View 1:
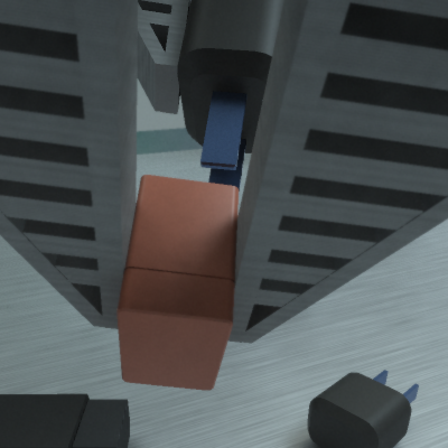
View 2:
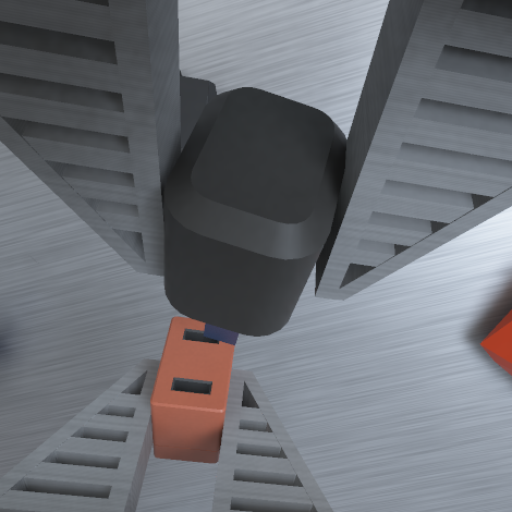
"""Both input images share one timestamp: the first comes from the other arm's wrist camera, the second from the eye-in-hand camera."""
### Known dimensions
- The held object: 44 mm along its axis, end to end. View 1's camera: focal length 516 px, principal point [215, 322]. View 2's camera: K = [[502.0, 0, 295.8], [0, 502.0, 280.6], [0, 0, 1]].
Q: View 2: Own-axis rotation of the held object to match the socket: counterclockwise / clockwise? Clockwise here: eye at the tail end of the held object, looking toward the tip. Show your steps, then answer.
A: Across its tip, its midline runs from [214, 305] to [245, 315]
Matched to the socket, that would run from [214, 307] to [245, 313]
So it's rolled about 9° clockwise
Final answer: Counterclockwise

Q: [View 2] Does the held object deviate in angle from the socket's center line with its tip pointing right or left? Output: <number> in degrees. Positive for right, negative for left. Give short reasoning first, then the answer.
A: Tip at [229, 310]
30 mm back along its center line: [252, 216]
If it were straight, that would be at [244, 185]
The difference has a component of 8.9 px right
At about 6.63 px/mm, that's 8.9 / 6.63 = 1.3 mm
Its tail end leans asin(1.3 / 30) = 2° that way, so its tip points left
Final answer: -2

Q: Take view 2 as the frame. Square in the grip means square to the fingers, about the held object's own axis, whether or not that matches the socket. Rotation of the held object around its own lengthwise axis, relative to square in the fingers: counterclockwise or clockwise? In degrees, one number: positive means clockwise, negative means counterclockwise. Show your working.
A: Across its tip, its midline runs from [214, 305] to [245, 315]
Square in the fingers, that would run from [214, 307] to [245, 312]
So it's rolled about 9° clockwise
Final answer: 9

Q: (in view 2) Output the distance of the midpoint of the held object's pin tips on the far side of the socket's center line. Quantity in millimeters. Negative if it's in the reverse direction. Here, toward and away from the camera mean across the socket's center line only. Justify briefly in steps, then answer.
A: View 2: tip at [229, 310], socket at [197, 360]
View 1: tip at [219, 188], socket at [185, 228]
Let g be the gap along the axis, d the offset away from view 2's camera, and s the offset to the right in view 2
s ≈ 5.7 mm
In view 2 it looks 9.8 mm out along the axis: 0.57 g + 0.82 d - 0.04 s = 9.8
In view 1 it looks 8.1 mm out along the axis: 0.76 g - 0.65 d - 0.05 s = 8.1
Solving: g = 13.5 mm, d = 2.9 mm
Final answer: 2.9

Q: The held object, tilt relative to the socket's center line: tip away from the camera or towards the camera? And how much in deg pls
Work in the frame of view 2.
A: Away, 13 degrees

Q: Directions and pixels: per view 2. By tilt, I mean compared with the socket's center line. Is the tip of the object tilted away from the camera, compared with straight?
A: Yes
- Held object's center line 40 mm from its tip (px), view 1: [245, 26]
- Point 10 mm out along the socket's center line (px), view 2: [198, 330]
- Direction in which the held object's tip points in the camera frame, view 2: [-0.22, 0.51, 0.83]
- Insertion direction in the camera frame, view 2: [-0.17, 0.69, 0.71]
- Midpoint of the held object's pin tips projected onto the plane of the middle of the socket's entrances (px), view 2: [225, 350]
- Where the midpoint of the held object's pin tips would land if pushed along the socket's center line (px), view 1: [215, 244]
